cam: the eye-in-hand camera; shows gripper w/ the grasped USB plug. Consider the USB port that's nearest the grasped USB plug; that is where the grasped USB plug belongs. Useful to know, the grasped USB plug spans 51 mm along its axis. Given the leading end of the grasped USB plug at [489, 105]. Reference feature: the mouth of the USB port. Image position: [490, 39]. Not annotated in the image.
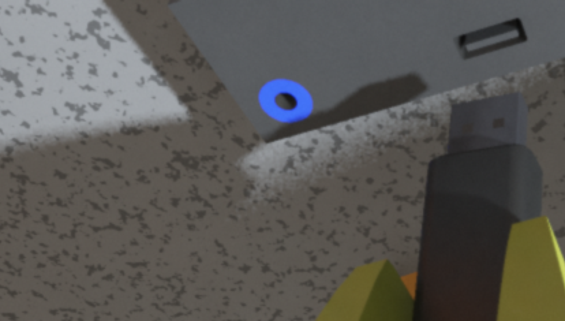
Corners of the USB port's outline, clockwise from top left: [452, 37], [519, 16], [528, 40], [462, 60]
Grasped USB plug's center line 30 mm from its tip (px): [478, 267]
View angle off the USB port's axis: 35 degrees
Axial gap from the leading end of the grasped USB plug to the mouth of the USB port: 18.4 mm
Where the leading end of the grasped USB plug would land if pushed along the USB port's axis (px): [490, 38]
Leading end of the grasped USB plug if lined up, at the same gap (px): [489, 106]

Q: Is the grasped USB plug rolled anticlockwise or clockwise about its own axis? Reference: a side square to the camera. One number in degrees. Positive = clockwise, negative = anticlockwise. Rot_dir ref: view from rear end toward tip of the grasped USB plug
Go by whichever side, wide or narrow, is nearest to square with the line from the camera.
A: -22

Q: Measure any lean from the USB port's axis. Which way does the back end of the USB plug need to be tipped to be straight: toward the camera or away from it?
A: The back end needs to be tipped toward the camera.

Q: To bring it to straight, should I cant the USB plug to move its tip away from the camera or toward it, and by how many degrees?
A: Tip away from the camera, 13°

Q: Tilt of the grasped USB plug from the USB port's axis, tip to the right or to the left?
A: Right

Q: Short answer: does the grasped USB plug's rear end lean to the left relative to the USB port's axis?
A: Yes
